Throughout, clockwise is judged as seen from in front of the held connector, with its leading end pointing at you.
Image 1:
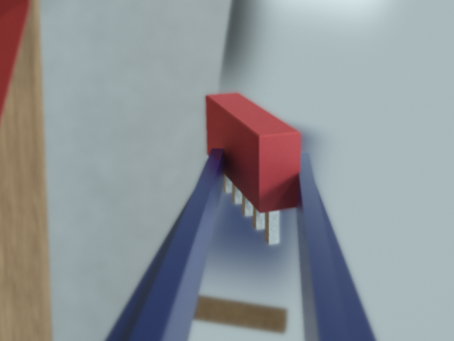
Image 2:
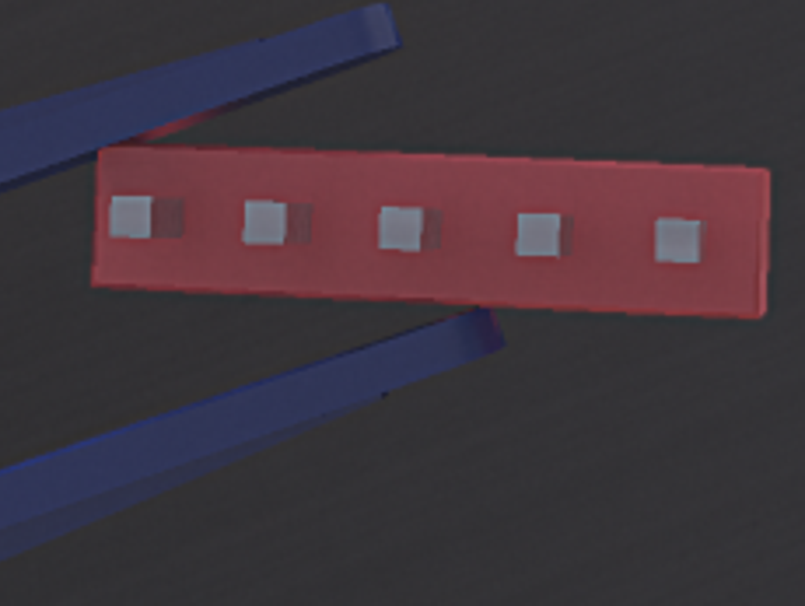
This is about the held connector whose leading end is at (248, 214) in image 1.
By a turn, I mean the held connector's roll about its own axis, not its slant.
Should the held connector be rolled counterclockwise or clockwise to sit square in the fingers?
counterclockwise
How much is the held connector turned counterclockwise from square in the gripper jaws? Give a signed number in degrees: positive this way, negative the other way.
-21
